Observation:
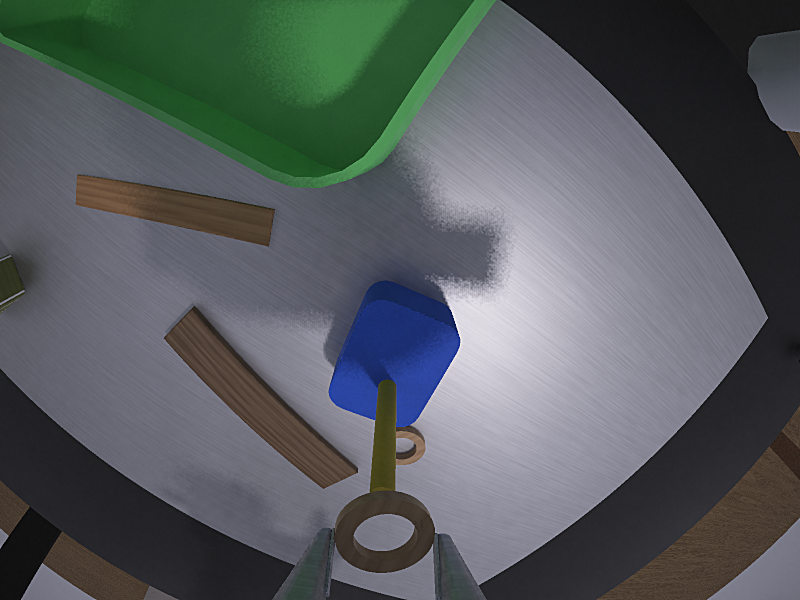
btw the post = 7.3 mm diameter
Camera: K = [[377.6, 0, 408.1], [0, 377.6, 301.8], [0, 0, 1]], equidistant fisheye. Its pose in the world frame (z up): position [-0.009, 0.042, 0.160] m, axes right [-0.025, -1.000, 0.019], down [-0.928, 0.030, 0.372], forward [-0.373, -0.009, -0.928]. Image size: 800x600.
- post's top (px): (382, 495)
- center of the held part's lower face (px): (383, 529)
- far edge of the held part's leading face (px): (384, 562)
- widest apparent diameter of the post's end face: 26 px
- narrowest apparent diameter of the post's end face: 16 px
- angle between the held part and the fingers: 27°
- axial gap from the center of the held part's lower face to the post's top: 13 mm
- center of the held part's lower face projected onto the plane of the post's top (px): (385, 491)
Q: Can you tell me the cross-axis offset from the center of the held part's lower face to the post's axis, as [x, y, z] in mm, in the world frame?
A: [-1.8, 0.9, 0.0]
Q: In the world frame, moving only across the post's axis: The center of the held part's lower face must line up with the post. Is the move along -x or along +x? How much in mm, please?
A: 2 mm -x
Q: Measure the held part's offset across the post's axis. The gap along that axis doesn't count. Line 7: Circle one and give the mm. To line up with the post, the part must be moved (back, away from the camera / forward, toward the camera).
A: Back, away from the camera, 2 mm
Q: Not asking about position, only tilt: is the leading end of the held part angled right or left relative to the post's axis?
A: left
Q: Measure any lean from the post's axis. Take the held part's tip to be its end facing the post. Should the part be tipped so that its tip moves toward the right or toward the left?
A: Its tip should move toward the right.
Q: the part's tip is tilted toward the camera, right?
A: no
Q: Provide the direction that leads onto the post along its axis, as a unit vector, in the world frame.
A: [0.00, 0.00, -1.00]
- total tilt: 20°
